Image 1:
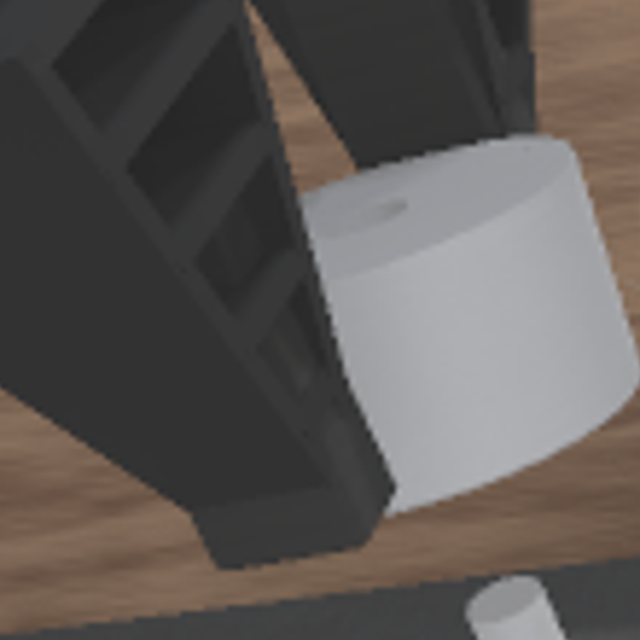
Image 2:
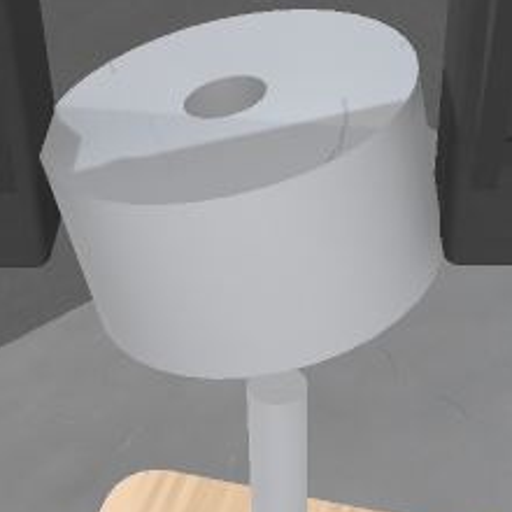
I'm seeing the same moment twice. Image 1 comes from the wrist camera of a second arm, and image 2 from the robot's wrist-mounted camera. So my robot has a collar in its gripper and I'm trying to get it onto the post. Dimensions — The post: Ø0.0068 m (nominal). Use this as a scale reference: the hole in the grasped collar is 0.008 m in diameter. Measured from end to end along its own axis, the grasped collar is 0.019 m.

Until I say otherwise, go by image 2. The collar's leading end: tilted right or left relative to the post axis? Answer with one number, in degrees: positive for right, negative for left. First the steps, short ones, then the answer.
Leading end at (268, 264)
10 mm back along its center line: (247, 182)
If it were straight, that would be at (266, 180)
The difference has a component of 19.6 px left
At about 10.23 px/mm, that's 19.6 / 10.23 = 1.9 mm
Its back end leans asin(1.9 / 10) = 11° that way, so its leading end points right
=> +11
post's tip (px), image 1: (503, 599)
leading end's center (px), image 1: (434, 437)
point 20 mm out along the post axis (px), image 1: (415, 404)
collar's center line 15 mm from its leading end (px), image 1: (378, 270)
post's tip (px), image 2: (277, 384)
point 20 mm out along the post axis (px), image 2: (274, 234)
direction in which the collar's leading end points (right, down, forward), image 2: [0.20, 0.76, 0.61]
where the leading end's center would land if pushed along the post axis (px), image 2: (271, 384)
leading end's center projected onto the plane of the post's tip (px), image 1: (505, 595)

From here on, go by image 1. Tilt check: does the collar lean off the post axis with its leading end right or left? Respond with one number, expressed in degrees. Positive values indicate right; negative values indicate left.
-6
